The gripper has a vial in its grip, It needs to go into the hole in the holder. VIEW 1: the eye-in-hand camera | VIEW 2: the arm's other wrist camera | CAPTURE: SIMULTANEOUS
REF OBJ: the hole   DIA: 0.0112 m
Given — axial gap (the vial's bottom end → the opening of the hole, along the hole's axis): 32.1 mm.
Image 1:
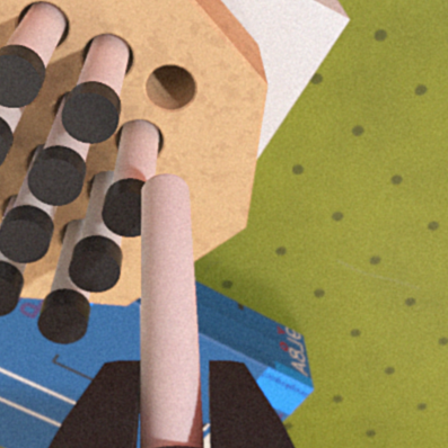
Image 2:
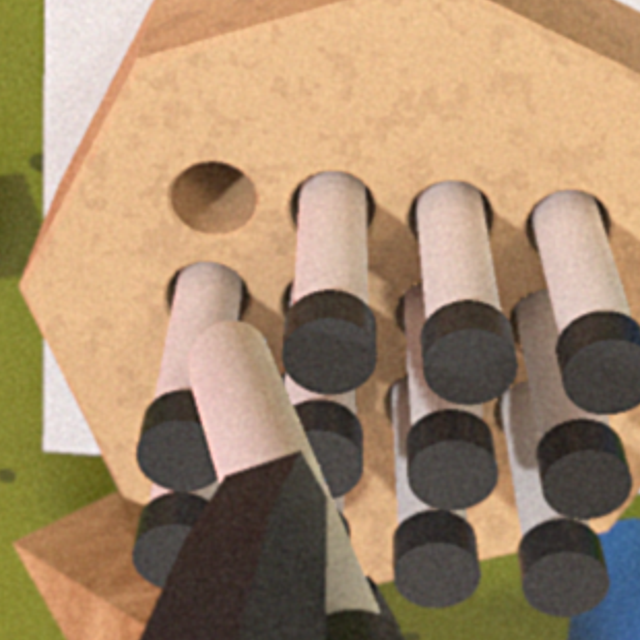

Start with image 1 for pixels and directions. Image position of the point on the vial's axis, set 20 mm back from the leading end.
[167, 285]
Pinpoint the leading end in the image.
[165, 187]
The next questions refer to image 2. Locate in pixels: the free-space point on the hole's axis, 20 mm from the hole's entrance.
[196, 297]
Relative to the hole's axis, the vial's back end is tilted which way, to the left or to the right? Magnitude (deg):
14° right
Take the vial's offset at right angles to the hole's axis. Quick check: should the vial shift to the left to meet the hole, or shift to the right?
It should shift to the left.
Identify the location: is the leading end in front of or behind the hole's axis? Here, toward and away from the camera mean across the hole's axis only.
In front
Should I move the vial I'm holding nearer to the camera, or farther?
I should move it farther.
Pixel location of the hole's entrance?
[213, 200]
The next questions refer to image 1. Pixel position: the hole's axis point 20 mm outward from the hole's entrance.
[167, 131]
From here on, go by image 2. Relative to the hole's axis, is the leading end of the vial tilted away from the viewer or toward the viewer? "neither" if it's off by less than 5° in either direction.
Away
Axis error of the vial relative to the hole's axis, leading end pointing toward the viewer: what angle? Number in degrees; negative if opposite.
-13
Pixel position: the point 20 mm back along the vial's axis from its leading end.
[265, 464]
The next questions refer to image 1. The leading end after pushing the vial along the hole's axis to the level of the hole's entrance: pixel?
[170, 108]
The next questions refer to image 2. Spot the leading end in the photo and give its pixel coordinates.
[226, 354]
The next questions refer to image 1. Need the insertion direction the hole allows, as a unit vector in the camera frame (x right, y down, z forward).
[0.00, -0.38, 0.93]
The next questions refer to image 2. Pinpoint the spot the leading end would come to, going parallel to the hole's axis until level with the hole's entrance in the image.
[248, 188]
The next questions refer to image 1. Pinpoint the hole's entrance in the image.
[170, 88]
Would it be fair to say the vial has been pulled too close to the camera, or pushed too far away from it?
pushed
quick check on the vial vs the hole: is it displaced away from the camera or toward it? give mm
away from the camera, 5 mm
